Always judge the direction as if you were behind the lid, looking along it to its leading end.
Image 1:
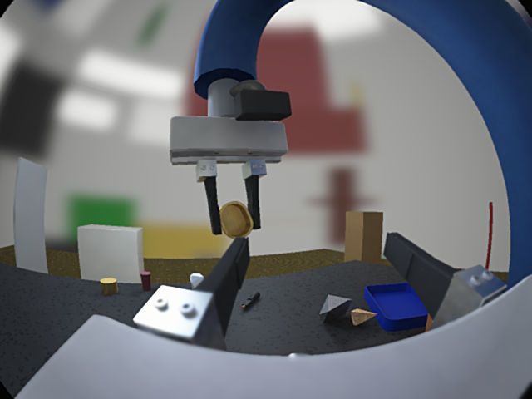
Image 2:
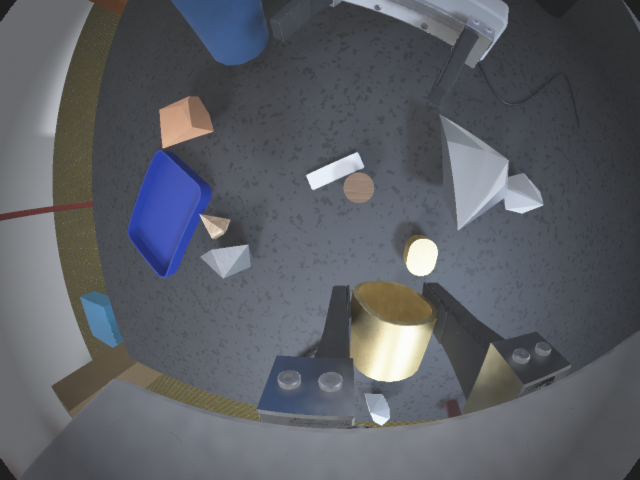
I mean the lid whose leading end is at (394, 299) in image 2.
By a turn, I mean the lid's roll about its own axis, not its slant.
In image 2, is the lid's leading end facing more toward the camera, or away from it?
toward
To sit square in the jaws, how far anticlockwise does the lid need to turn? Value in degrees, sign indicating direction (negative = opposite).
19
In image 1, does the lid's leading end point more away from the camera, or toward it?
toward
